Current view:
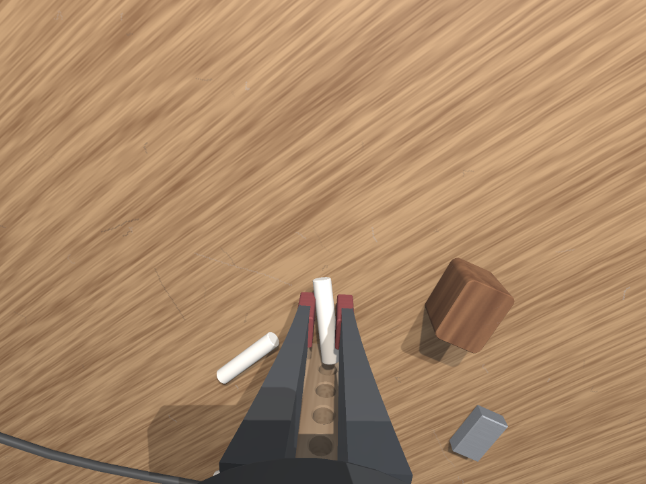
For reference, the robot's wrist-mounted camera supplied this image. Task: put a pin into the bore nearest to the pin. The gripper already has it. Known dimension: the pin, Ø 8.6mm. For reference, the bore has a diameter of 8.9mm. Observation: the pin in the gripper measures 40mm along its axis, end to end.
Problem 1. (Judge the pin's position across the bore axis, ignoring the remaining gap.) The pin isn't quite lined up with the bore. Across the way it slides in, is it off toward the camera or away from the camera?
toward

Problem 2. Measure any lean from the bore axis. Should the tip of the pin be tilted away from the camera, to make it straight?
Yes

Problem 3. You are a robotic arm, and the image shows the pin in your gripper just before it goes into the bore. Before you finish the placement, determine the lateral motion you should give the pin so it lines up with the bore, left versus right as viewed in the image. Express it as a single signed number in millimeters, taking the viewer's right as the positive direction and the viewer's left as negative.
-1.3 mm

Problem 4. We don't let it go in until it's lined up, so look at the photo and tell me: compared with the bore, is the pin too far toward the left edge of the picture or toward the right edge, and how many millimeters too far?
Toward the right edge, 1.3 mm

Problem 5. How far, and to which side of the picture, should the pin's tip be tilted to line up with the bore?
10° to the left

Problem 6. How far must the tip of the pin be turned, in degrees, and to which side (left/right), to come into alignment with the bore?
10 degrees, left

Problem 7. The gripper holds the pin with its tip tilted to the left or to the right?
The tip is tilted to the right.
